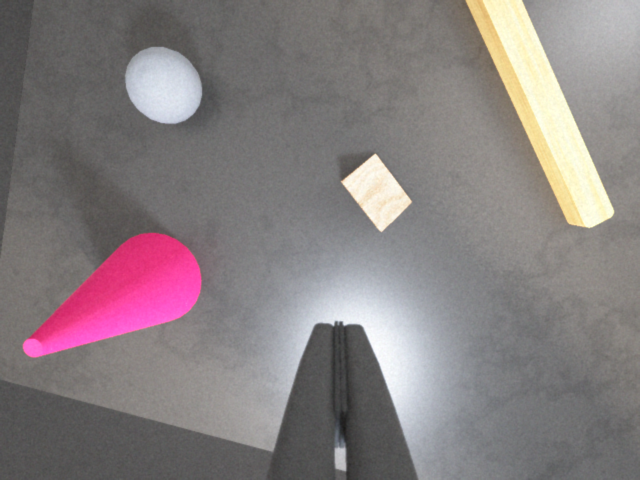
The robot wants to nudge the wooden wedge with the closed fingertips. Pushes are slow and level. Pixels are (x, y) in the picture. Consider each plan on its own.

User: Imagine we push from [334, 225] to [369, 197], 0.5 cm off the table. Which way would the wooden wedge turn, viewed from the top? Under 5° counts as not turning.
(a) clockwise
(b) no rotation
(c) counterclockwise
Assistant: b

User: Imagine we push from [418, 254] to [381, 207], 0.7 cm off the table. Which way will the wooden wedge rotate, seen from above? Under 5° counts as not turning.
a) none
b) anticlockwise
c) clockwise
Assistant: a

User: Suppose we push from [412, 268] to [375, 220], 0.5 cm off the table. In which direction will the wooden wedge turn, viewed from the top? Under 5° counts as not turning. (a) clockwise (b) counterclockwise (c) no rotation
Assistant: a

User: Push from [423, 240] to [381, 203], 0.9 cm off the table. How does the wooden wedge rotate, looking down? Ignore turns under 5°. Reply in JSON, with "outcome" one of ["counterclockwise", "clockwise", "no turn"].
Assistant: {"outcome": "no turn"}

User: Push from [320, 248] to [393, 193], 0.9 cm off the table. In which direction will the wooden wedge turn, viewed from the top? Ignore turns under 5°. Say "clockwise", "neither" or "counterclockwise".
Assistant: counterclockwise

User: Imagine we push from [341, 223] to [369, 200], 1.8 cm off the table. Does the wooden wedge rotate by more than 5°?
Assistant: No
